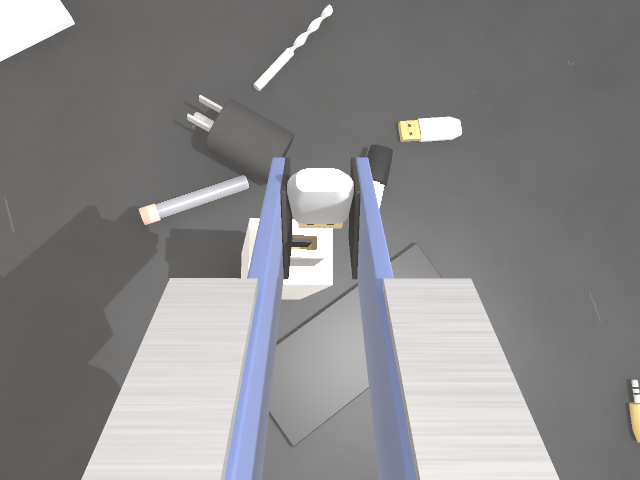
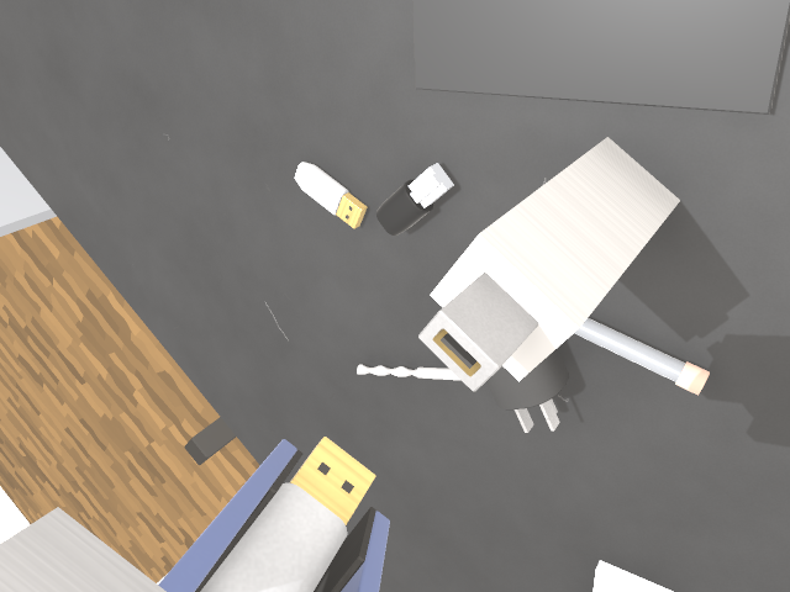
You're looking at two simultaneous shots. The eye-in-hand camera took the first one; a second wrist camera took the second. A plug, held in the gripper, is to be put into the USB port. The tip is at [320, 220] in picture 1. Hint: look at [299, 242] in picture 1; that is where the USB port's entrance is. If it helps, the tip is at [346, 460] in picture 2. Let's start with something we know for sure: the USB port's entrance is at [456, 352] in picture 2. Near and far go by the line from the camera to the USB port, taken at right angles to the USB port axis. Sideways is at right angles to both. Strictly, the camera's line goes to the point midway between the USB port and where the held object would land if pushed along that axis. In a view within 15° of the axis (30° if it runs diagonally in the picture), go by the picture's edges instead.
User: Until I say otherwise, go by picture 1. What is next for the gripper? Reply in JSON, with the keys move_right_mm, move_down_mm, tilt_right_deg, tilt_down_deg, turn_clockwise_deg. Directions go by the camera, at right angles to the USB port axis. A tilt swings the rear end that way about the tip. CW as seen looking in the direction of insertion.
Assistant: {"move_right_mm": 0.0, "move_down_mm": -0.9, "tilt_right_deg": 10, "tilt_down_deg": 0, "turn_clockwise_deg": 0}
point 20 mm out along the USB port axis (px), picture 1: [308, 232]
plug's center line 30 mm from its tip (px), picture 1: [320, 192]
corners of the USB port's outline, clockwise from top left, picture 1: [281, 234], [317, 235], [317, 250], [281, 249]
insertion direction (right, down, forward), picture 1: [-0.17, 0.17, 0.97]
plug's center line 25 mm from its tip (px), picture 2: [270, 572]
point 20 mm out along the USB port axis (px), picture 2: [410, 398]
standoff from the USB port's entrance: 42.7 mm
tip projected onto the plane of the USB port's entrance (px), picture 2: [458, 350]
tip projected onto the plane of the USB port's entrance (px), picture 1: [299, 244]
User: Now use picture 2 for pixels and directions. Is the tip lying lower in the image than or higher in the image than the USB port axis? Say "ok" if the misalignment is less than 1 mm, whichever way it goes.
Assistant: ok
